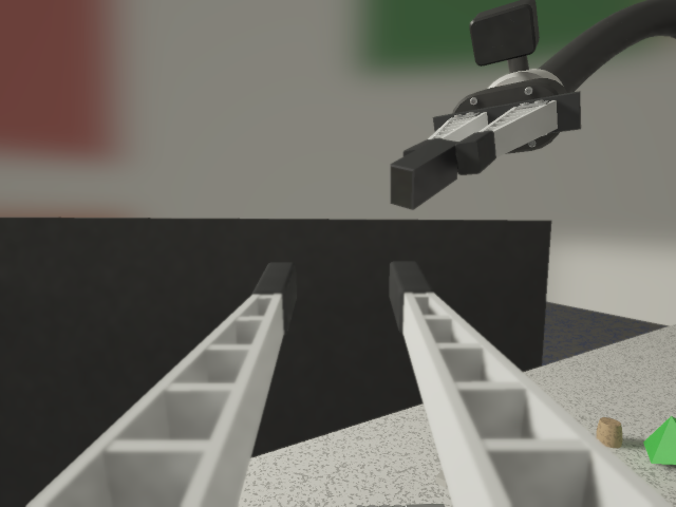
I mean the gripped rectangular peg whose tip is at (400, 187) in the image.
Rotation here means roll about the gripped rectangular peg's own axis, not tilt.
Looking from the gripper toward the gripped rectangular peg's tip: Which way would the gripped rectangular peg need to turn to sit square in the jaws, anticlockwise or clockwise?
clockwise
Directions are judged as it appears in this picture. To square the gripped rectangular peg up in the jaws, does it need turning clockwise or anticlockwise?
anticlockwise
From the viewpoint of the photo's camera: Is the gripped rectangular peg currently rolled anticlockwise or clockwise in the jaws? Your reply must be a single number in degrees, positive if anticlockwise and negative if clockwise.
-14
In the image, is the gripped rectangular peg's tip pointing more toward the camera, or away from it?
toward
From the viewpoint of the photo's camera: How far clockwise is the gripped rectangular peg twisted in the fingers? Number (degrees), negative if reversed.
14
